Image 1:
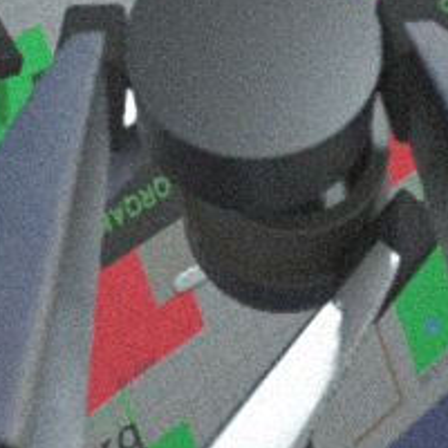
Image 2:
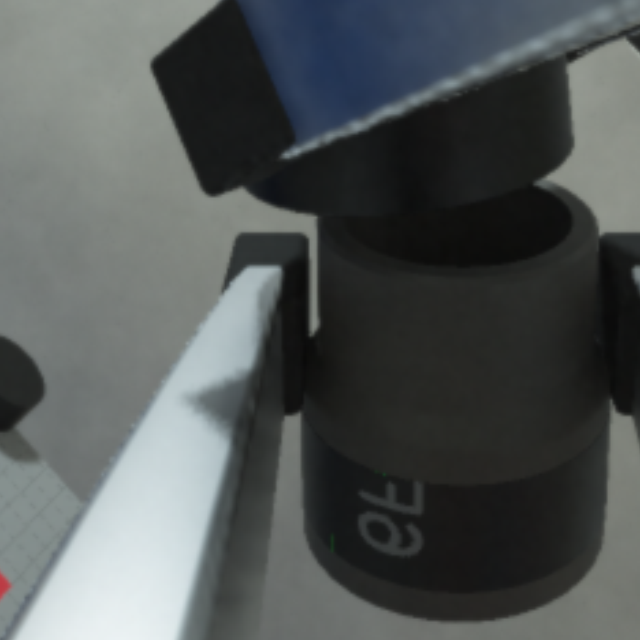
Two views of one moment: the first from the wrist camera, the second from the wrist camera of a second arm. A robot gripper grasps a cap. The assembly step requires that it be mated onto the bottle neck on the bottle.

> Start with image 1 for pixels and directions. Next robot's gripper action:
Swing the cap's rear end 3° right and 7° closer to the camera, pivoting on its leading end. Shift the cap 6.6 mm right and 1.3 mm closer to the camera. Then slide it straight on.
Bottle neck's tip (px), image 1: (290, 130)
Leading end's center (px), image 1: (253, 96)
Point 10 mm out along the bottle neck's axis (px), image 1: (293, 106)
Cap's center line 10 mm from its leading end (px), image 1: (252, 63)
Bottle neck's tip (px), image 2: (456, 214)
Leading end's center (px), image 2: (407, 156)
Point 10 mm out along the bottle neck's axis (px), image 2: (458, 136)
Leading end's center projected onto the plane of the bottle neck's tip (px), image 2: (406, 224)
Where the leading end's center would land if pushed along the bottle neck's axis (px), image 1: (252, 117)
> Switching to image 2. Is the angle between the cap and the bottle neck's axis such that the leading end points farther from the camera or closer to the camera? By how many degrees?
3° closer
